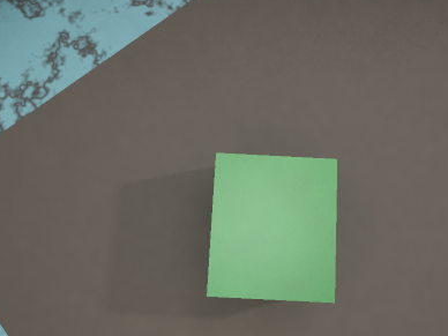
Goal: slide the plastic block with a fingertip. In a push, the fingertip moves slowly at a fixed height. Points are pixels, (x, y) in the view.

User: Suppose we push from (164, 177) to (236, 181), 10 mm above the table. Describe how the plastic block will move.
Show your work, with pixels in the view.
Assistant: In the view, it goes mostly right.
The center of mass is at (271, 226).
The push's line passes above the center of mass.
Pushing right, above the center of mass, turns it clockwise.
Answer: It slides, and turns clockwise by about 15° (seen from above).
